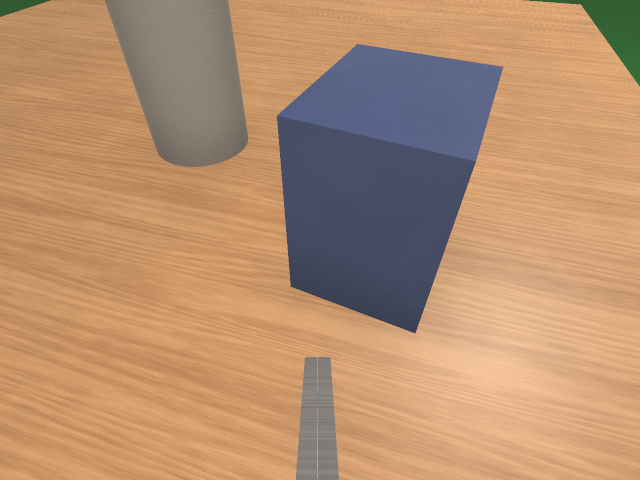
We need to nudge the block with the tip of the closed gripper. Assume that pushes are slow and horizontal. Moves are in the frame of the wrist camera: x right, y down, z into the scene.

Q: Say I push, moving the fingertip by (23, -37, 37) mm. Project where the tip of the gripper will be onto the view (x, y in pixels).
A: (363, 271)

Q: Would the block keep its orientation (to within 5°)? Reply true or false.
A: true

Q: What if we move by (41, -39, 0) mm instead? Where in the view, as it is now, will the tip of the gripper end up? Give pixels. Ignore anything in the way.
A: (419, 273)

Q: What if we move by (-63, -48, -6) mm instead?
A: (154, 251)

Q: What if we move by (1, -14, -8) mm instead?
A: (320, 341)
